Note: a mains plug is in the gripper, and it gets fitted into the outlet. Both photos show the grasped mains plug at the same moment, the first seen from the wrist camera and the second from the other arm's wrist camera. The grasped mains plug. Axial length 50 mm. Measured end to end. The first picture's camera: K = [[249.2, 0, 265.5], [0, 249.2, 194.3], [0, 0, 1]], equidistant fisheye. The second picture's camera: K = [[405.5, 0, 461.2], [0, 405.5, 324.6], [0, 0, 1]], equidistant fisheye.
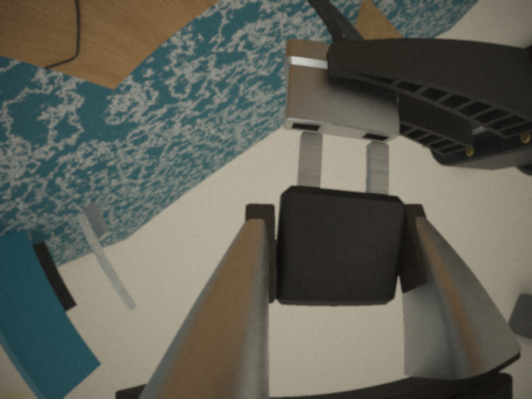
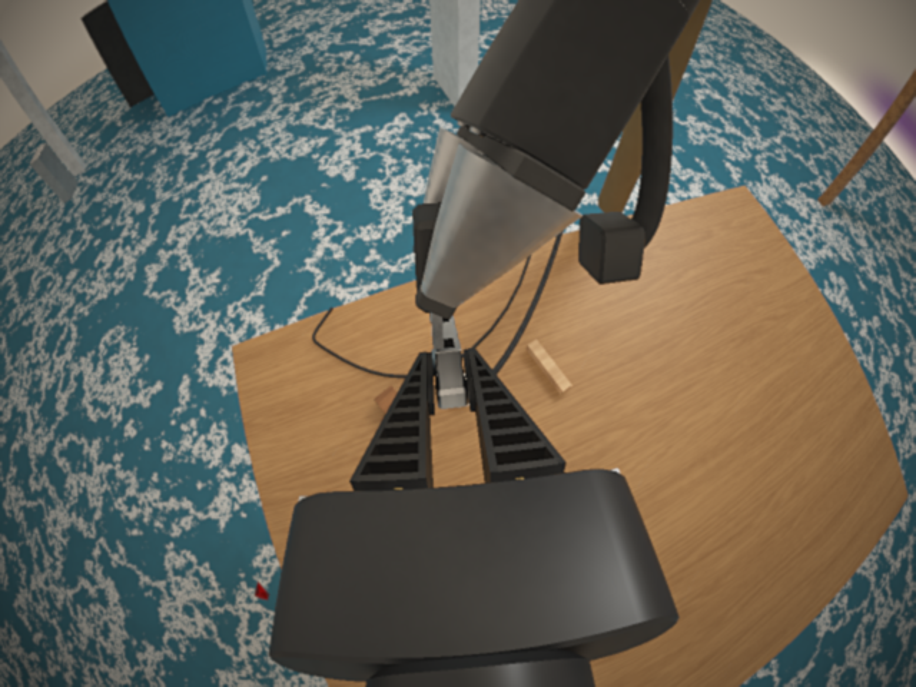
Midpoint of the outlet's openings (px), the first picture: [342, 132]
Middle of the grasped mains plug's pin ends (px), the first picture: [345, 138]
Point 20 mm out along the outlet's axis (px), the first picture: [338, 199]
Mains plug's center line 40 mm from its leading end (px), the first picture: [337, 270]
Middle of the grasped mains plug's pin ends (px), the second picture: [435, 332]
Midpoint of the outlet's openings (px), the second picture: [444, 330]
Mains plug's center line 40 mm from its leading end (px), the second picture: [432, 236]
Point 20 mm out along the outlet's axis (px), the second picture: [440, 285]
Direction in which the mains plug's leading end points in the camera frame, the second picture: [0.01, 0.89, 0.46]
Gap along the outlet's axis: 0.7 mm
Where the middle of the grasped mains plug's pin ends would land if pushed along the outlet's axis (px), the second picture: [436, 333]
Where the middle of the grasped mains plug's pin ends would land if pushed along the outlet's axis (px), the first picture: [345, 136]
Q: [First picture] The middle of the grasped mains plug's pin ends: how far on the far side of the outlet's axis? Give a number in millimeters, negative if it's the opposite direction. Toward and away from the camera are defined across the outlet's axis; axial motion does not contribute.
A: +4.3
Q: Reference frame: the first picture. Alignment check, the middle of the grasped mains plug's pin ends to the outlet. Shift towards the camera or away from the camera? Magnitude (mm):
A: Towards, 4.3 mm
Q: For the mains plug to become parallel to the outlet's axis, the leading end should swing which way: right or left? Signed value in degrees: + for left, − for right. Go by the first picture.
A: -0.9
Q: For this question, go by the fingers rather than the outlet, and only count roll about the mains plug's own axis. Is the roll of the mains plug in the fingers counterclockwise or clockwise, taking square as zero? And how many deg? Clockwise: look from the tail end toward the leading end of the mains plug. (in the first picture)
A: Clockwise, 0.1°
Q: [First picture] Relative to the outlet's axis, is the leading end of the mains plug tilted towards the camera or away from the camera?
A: Away
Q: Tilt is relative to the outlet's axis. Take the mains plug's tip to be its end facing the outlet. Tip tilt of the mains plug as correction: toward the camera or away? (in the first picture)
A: As correction, the tip should be tilted 2.6° toward the camera.
